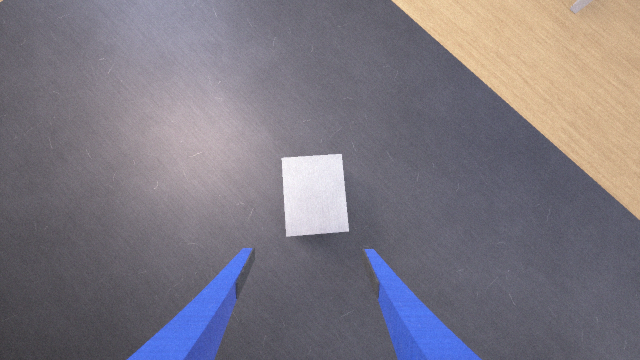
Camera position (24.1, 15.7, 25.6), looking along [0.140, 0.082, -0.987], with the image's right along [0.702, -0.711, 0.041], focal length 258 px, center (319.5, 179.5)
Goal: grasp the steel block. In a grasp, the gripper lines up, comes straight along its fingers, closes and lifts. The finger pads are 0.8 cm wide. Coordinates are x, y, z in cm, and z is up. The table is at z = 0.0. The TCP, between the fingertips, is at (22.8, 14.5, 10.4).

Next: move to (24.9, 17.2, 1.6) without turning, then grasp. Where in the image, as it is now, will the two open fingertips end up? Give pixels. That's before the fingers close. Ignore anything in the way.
(270, 203) and (336, 204)

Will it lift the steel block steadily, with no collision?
No
